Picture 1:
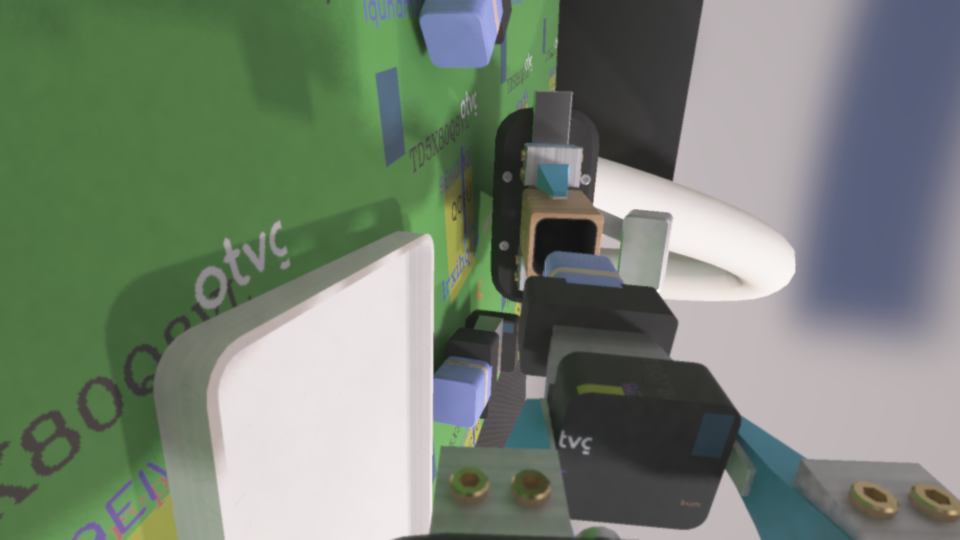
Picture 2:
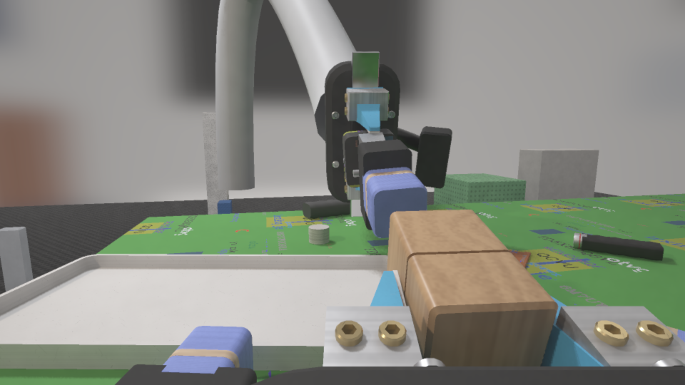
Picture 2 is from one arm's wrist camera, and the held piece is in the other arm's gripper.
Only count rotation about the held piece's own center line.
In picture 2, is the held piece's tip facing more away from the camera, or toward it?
Toward

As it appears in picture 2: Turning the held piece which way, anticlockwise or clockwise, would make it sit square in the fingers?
Clockwise

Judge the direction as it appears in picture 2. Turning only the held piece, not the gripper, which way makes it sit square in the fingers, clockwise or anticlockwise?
Clockwise
